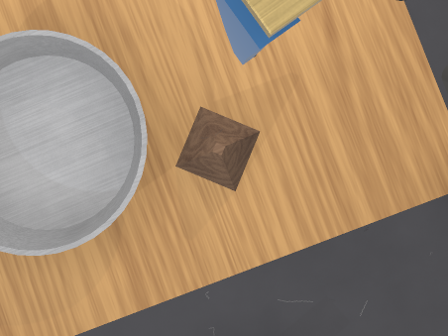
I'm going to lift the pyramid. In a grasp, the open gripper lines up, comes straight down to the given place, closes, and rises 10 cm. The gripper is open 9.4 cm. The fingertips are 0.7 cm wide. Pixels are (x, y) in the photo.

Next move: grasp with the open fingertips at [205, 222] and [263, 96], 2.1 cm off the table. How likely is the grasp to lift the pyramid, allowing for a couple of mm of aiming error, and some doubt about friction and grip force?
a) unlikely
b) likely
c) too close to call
c
